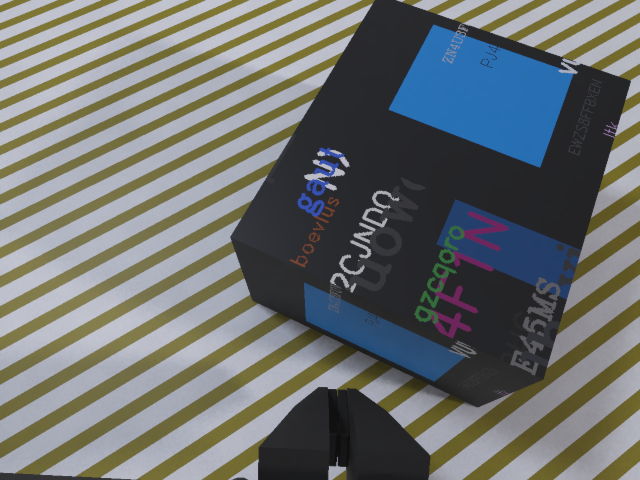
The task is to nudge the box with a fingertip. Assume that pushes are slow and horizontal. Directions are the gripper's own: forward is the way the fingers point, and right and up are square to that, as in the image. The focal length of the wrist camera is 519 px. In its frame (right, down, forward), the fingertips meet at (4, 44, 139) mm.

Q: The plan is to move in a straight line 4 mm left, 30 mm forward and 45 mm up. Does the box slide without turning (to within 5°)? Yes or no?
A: No

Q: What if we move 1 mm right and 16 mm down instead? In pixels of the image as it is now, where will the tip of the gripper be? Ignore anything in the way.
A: (338, 456)

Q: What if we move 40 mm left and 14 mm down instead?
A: (188, 444)
